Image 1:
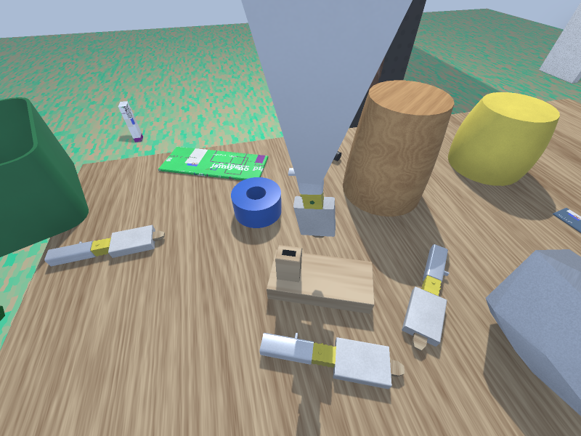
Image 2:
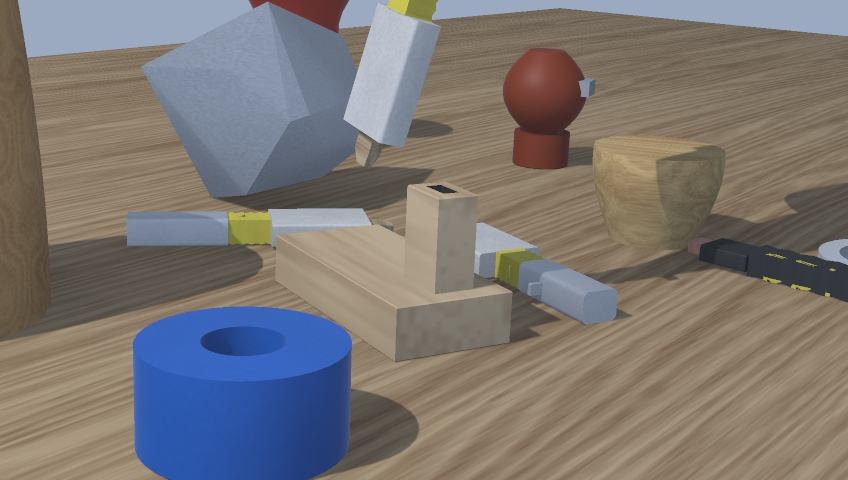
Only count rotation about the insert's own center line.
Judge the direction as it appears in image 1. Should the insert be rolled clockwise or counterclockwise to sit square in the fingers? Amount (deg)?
1.0° counterclockwise

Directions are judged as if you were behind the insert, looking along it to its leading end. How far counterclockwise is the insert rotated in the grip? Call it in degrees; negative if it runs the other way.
-1.0
